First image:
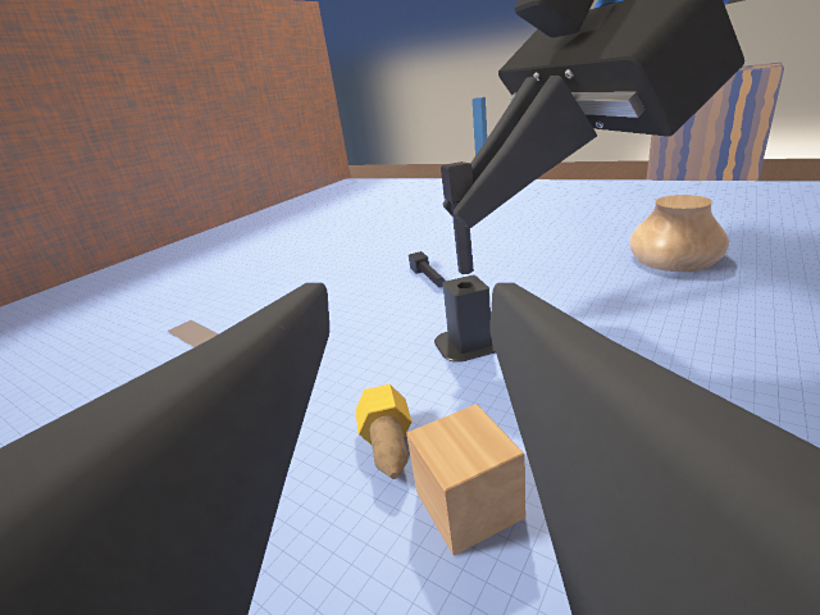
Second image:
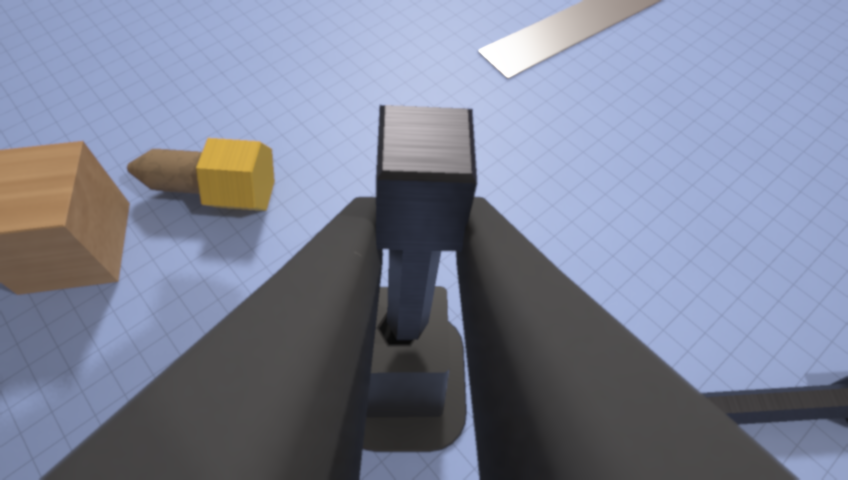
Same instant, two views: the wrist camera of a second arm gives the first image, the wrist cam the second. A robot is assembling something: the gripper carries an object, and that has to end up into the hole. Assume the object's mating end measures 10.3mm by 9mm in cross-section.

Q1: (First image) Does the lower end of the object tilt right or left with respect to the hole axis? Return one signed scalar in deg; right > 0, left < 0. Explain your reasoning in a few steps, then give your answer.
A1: Lower end at (466, 272)
50 mm back along its center line: (458, 196)
If it were straight, that would be at (460, 197)
The difference has a component of 1.6 px left
At about 1.65 px/mm, that's 1.6 / 1.65 = 1.0 mm
Its top leans asin(1.0 / 50) = 1° that way, so its lower end points right
Answer: +1
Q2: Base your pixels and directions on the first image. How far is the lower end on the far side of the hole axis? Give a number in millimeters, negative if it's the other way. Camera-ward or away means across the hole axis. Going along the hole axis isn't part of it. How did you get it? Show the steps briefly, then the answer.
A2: The first image: lower end at (466, 272), hole at (465, 285)
The second image: lower end at (407, 323), hole at (399, 327)
Let g be the gap along the axis, d the offset away from the first image's camera, and s the offset to the right in the first image
s ≈ 1.2 mm
In the first image it looks 8.3 mm out along the axis: 0.91 g + 0.42 d = 8.3
In the second image it looks 2.1 mm across the axis (right is positive): 0.91 d - 0.42 s = 2.1
Solving: g = 7.8 mm, d = 2.9 mm
Answer: +2.9
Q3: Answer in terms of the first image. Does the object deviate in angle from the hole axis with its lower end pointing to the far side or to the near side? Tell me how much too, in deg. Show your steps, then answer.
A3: If it were straight, the object would be seen about 67° from end-on
It's seen about 70° from end-on
Its top leans 70 - 67 = 3° to the far side, so its lower end points to the near side
Answer: near side, 3°
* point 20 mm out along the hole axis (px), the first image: (463, 256)
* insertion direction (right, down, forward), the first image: [0.13, 0.88, 0.46]
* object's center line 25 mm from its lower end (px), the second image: (412, 277)
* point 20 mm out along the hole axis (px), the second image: (396, 294)
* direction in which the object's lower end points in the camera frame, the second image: [-0.06, 0.53, 0.84]
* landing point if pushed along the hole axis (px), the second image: (408, 335)
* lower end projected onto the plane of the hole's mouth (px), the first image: (467, 283)
